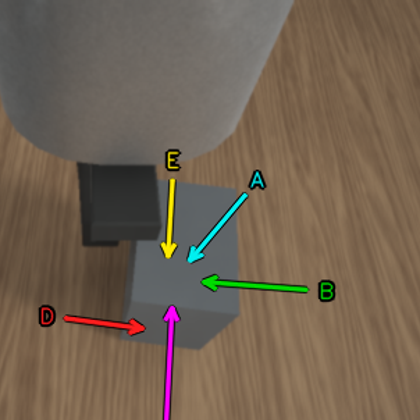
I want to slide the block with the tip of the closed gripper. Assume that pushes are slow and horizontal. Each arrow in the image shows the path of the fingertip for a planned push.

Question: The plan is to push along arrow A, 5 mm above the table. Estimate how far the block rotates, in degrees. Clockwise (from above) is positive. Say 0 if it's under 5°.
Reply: 0
